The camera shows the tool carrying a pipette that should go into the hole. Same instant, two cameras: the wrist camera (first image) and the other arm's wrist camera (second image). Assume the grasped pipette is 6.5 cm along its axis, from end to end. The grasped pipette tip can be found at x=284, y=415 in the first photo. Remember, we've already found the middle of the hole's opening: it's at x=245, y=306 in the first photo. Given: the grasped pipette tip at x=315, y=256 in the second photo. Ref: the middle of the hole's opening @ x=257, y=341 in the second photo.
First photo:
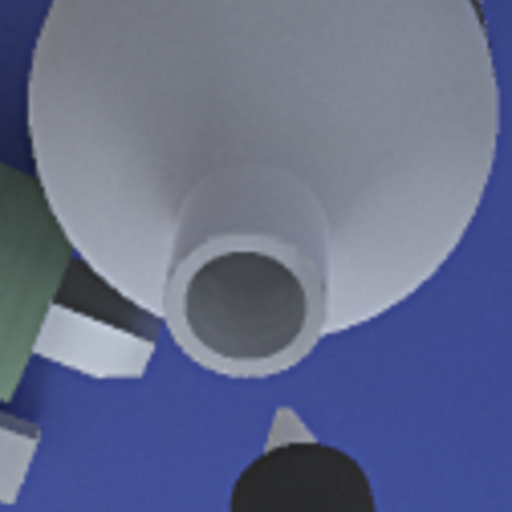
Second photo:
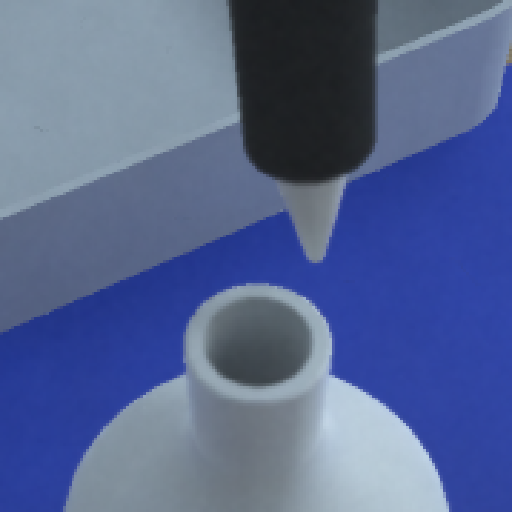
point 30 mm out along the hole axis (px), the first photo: x=231, y=452
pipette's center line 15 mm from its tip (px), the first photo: x=298, y=486
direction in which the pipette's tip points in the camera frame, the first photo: [-0.11, -0.54, 0.83]
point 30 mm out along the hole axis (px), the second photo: x=258, y=163
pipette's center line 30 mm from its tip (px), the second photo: x=304, y=46
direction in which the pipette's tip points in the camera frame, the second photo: [0.07, 0.53, 0.84]
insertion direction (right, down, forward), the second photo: [-0.01, 0.46, 0.89]
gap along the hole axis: 3.5 mm
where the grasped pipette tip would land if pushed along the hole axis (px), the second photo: x=314, y=274
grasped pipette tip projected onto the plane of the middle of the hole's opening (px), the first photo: x=285, y=399

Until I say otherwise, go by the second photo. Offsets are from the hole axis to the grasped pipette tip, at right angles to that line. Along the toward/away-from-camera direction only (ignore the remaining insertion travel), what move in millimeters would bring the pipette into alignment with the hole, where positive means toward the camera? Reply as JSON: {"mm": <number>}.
{"mm": 10.6}

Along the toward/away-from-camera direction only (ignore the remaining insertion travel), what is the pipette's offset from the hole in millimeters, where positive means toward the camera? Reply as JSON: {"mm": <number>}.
{"mm": -10.6}

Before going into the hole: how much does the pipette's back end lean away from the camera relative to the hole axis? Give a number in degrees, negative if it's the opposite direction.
5

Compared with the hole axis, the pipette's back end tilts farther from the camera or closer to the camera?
farther

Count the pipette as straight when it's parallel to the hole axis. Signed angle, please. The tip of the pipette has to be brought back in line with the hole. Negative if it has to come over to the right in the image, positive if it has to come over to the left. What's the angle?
5°

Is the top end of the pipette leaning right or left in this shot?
Left.
